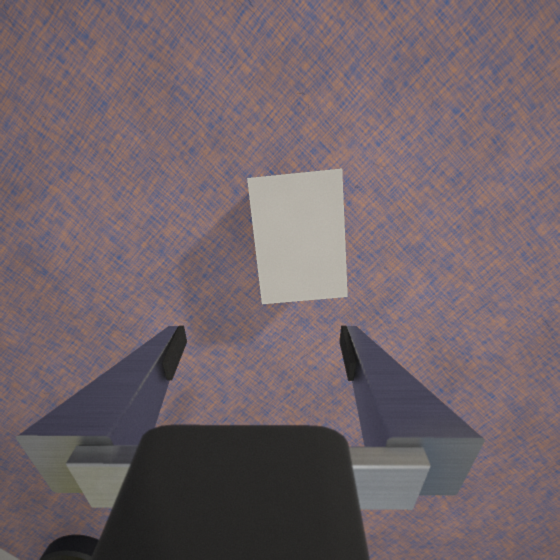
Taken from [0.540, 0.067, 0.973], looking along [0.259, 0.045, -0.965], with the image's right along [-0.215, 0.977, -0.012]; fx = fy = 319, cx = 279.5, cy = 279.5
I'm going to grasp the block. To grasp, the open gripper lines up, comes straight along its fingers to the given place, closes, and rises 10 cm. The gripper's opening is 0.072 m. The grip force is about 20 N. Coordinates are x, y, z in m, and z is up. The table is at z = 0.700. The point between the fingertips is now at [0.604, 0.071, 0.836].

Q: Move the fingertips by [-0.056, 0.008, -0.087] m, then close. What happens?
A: It's held firmly, and lifts cleanly.

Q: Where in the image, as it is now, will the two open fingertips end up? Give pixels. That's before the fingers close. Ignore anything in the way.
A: [246, 208] and [351, 207]

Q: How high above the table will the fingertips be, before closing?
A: 0.049 m

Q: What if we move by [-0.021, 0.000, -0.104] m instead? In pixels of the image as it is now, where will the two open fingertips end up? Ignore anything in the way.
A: [229, 251] and [324, 251]

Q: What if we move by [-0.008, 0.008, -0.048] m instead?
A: [224, 290] and [343, 290]

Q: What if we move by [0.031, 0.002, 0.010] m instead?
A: [174, 403] and [330, 404]

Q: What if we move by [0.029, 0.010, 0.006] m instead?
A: [195, 396] and [346, 397]

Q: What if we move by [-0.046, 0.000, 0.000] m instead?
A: [200, 236] and [368, 236]

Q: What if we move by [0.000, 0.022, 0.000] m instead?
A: [231, 342] and [385, 342]

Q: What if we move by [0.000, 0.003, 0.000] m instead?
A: [192, 334] and [346, 334]

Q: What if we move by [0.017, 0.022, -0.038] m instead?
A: [236, 339] and [357, 339]
